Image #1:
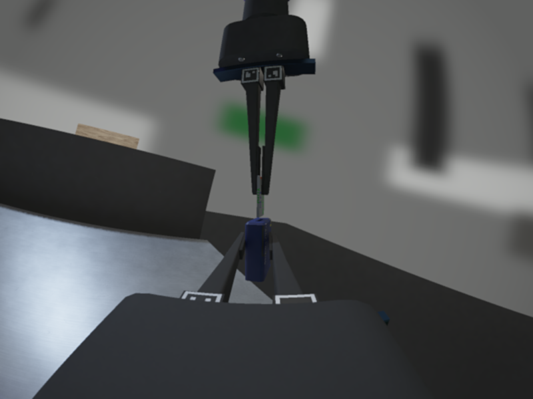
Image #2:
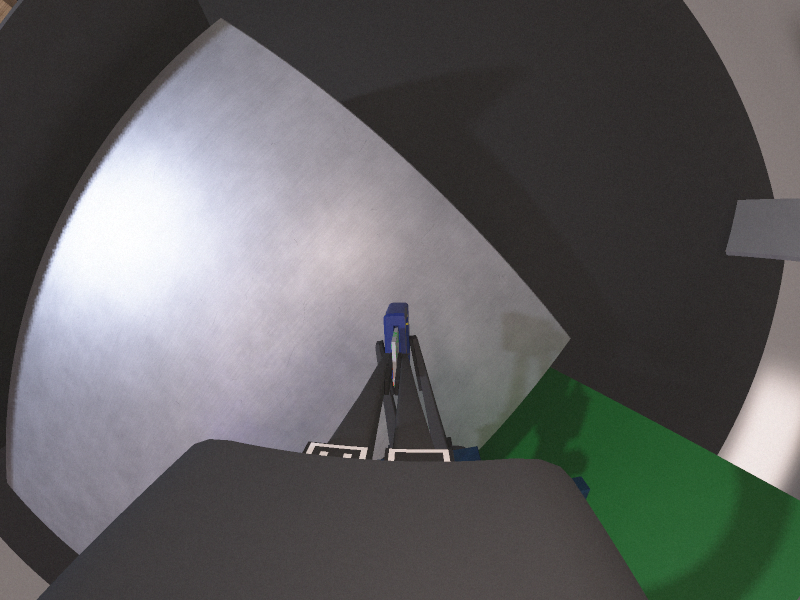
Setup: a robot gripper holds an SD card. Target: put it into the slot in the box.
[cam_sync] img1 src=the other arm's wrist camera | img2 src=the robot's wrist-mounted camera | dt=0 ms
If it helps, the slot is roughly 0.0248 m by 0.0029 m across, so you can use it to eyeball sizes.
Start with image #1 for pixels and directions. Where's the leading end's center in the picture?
[260, 216]

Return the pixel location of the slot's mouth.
[260, 219]

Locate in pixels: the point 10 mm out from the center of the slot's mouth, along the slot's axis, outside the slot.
[260, 207]

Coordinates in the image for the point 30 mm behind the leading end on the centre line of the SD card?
[261, 179]

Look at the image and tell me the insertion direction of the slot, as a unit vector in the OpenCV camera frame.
[-0.02, 1.00, 0.01]

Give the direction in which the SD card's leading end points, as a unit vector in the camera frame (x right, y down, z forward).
[-0.02, 1.00, 0.01]

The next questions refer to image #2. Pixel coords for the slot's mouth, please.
[397, 345]

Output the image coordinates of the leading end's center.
[397, 346]

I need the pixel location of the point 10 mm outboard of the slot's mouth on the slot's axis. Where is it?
[396, 350]

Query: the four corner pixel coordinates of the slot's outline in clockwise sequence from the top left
[393, 326], [398, 326], [400, 364], [395, 364]

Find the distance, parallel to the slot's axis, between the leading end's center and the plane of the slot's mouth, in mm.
2.9 mm

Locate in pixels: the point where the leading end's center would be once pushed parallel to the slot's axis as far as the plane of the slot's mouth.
[397, 345]

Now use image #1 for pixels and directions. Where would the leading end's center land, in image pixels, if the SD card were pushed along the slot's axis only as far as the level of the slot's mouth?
[260, 219]

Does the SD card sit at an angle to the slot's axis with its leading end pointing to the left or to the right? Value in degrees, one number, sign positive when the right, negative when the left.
0.0

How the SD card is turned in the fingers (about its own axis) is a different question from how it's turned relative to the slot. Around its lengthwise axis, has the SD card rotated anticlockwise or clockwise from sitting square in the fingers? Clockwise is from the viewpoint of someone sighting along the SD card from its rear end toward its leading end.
anticlockwise
